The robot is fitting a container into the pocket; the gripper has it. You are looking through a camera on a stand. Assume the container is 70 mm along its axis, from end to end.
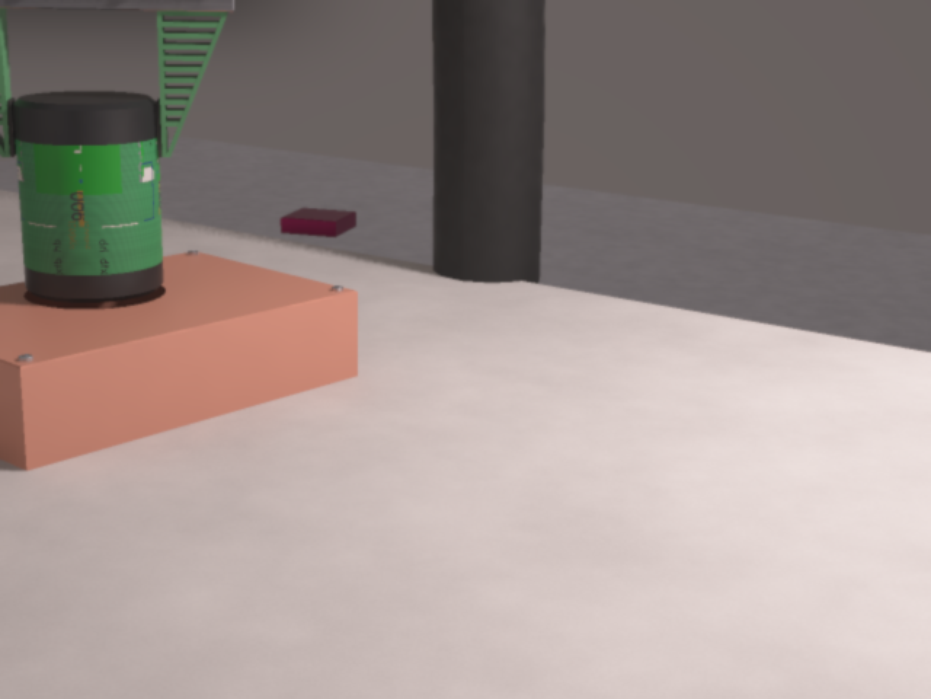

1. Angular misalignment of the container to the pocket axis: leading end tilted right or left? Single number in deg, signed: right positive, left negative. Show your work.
Leading end at [95, 288]
50 mm back along its center line: [88, 153]
If it were straight, that would be at [88, 153]
The difference has a component of 0.4 px left
At about 2.84 px/mm, that's 0.4 / 2.84 = 0.1 mm
Its top leans asin(0.1 / 50) = 0° that way
=> 0
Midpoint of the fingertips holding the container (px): [88, 155]
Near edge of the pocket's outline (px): [96, 309]
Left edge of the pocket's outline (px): [23, 295]
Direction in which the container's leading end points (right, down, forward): [-0.02, 0.96, 0.27]
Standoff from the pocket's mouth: 1.5 mm
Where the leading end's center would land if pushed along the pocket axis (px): [95, 292]
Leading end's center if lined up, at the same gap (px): [95, 288]
